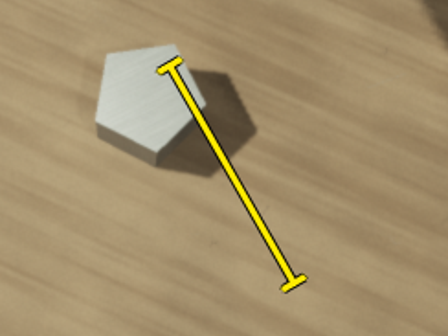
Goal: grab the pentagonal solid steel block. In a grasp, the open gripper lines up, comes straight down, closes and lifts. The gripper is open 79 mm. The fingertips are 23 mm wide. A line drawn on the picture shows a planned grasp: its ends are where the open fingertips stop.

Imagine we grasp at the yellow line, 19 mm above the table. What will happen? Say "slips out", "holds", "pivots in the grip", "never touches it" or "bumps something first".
bumps something first
